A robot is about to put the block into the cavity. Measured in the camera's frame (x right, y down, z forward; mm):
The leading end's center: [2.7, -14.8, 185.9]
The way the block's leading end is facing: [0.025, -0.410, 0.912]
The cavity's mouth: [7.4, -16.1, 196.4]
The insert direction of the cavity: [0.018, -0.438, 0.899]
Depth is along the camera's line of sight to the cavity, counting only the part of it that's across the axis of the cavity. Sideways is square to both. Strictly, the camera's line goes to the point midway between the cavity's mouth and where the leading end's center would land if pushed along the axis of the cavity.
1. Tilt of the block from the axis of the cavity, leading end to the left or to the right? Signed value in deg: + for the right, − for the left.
0
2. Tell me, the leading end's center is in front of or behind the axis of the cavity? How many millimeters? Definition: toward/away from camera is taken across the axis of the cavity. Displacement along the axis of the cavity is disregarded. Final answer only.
3.6 mm in front
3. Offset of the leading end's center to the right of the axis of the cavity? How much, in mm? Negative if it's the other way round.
-4.4
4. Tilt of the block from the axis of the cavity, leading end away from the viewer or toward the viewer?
Away
